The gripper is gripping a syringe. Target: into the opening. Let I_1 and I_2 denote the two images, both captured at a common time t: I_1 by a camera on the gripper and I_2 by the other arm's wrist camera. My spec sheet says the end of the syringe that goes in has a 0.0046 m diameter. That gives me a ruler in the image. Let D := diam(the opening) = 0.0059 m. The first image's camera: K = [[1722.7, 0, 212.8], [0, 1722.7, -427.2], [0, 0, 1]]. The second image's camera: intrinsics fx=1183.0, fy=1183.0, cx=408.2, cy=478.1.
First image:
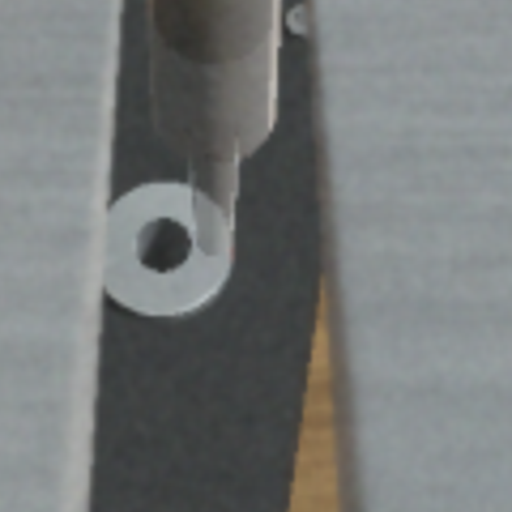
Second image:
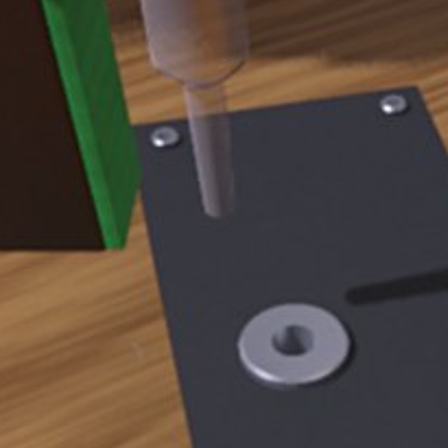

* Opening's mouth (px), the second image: [293, 340]
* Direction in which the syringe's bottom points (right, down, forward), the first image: [0.00, 0.75, 0.66]
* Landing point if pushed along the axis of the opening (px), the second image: [233, 312]
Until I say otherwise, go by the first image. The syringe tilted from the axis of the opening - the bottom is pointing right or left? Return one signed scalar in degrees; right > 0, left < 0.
-0.6
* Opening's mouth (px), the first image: [163, 244]
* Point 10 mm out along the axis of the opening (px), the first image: [160, 196]
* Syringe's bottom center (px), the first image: [213, 236]
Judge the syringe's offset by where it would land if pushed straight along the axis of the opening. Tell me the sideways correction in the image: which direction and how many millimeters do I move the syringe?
Left, 4.9 mm
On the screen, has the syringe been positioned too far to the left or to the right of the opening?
It has been positioned too far to the right.
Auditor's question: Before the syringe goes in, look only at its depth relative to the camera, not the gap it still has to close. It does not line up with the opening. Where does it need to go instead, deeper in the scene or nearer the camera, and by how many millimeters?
Deeper in the scene, 8.6 mm
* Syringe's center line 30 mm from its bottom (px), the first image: [213, 51]
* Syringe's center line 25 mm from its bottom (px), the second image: [196, 26]
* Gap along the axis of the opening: 18.1 mm
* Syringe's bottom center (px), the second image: [220, 207]
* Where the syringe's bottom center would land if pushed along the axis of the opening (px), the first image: [215, 324]
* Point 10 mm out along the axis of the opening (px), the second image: [289, 285]
